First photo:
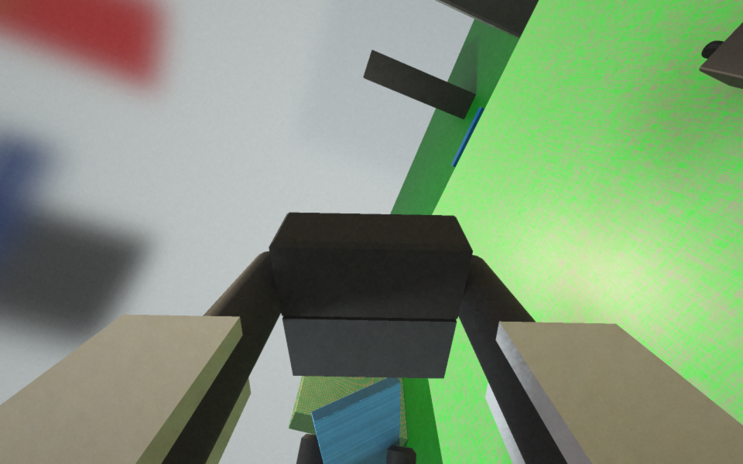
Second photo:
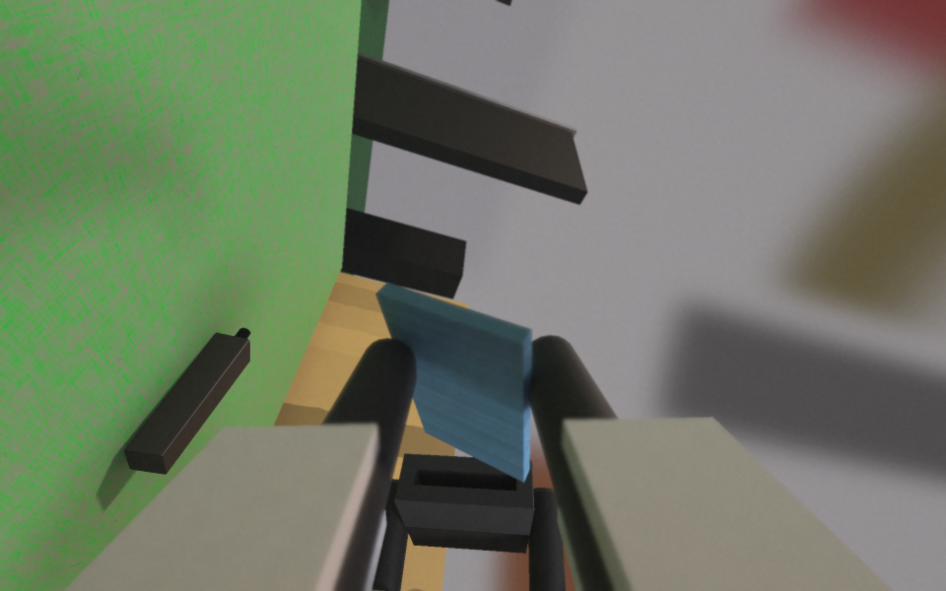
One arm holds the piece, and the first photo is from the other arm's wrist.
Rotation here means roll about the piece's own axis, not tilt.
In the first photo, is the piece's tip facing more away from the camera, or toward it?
toward
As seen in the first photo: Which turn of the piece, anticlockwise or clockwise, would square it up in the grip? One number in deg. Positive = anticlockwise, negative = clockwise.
-30
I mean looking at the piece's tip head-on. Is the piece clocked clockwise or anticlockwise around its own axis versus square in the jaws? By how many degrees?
anticlockwise, 30°
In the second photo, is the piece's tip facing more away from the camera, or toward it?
away
